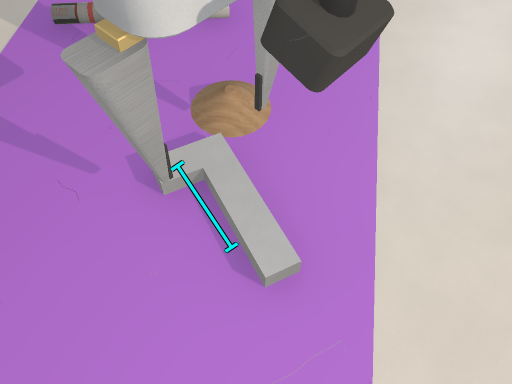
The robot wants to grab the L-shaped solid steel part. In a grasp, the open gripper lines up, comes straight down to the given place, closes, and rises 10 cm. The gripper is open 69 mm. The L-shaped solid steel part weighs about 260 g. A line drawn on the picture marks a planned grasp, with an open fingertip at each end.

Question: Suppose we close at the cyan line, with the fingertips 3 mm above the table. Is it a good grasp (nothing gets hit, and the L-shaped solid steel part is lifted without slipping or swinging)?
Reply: No.
